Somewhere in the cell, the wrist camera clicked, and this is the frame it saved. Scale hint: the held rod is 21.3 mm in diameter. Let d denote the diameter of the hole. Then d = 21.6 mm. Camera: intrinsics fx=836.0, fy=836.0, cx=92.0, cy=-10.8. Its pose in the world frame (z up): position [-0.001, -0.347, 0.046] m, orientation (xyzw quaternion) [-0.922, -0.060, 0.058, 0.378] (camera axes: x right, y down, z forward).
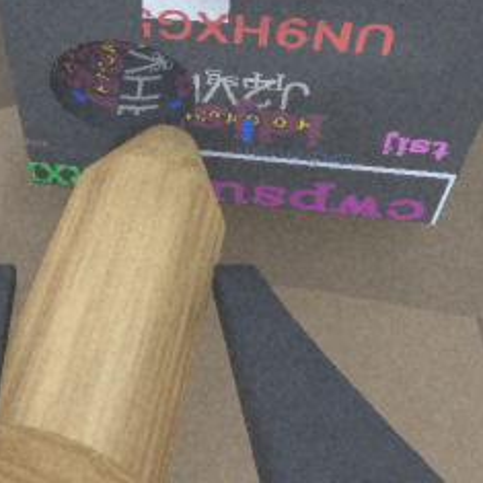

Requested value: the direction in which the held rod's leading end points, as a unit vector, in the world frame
[0.15, 0.98, -0.14]
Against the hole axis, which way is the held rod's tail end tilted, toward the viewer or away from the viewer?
Toward
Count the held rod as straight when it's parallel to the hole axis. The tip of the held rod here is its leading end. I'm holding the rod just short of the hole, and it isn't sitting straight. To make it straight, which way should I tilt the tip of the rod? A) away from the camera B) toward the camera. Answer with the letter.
B
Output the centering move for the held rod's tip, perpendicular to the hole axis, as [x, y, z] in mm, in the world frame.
[-7.2, 0.0, 8.6]
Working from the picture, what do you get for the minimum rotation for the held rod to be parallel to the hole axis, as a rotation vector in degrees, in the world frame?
[8, 0, 9]
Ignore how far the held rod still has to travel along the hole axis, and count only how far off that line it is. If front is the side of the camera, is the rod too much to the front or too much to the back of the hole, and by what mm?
Too much to the back, 8 mm.
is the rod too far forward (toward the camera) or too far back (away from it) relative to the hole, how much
too far back, 8 mm
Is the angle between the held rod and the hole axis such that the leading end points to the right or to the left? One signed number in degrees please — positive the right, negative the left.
9
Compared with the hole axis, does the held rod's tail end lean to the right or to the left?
Left
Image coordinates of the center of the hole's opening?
(121, 89)
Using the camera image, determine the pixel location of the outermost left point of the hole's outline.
(49, 78)
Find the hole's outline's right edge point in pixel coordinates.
(195, 100)
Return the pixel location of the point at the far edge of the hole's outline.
(117, 131)
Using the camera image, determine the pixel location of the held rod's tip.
(169, 145)
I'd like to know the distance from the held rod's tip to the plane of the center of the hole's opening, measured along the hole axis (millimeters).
3 mm
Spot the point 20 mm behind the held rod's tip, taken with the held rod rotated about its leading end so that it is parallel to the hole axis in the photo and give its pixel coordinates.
(156, 272)
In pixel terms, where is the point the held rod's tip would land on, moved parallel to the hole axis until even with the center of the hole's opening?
(171, 128)
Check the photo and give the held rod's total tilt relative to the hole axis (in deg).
12°
